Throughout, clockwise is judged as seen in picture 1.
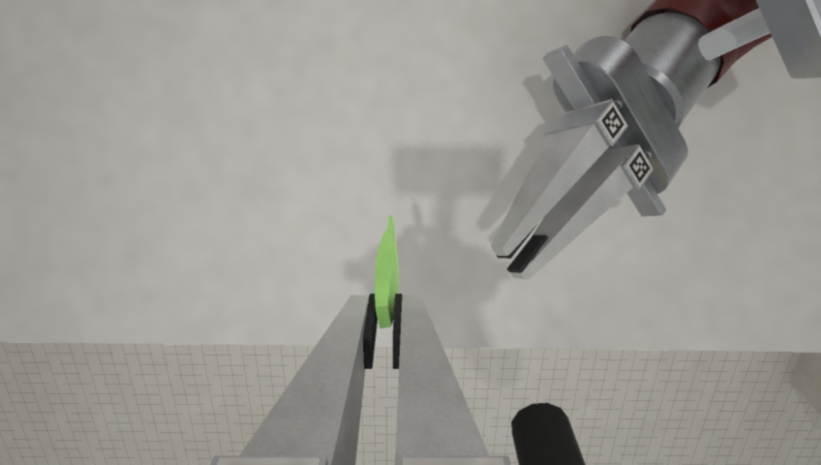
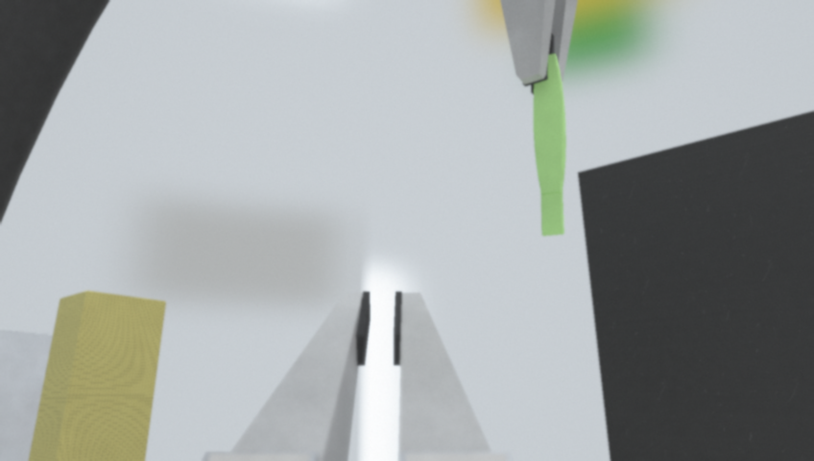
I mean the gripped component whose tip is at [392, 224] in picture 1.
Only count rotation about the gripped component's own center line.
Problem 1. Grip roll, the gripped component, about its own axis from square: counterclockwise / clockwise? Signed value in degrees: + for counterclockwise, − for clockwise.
9.1
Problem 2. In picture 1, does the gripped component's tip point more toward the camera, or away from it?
Away
